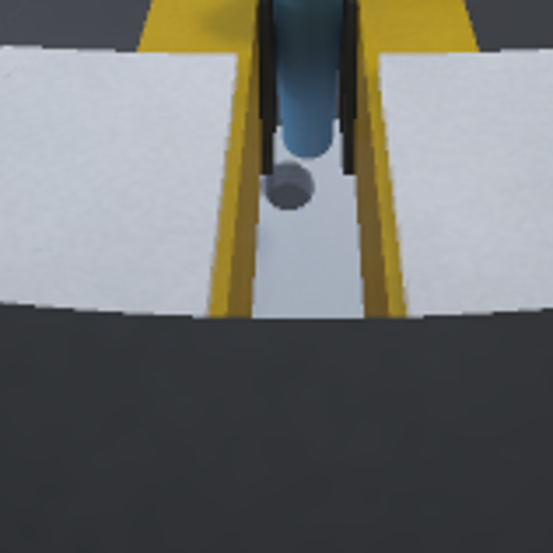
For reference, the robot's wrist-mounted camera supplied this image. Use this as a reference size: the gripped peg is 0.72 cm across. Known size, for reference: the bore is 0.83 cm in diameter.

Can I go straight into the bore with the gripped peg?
Not yet. Shift the gripped peg 2.3 mm left and 0.9 mm toward the bottom of the picture. Then slide it straight in.
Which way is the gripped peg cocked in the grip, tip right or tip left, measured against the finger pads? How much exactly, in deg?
0 degrees
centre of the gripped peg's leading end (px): [307, 135]
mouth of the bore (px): [289, 185]
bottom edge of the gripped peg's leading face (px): [307, 159]
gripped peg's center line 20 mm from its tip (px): [307, 88]
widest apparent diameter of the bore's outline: 52 px
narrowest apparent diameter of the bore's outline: 48 px
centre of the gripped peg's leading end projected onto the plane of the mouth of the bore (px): [303, 180]
